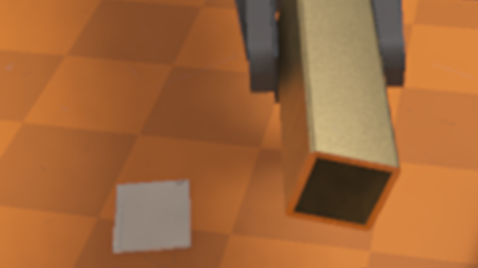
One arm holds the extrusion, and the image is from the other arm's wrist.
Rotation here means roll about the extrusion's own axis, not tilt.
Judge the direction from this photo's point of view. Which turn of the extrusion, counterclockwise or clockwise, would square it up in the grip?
counterclockwise
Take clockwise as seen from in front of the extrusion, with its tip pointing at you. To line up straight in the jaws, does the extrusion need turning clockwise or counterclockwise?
counterclockwise
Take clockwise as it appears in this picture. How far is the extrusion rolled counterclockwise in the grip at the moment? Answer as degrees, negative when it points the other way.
-18
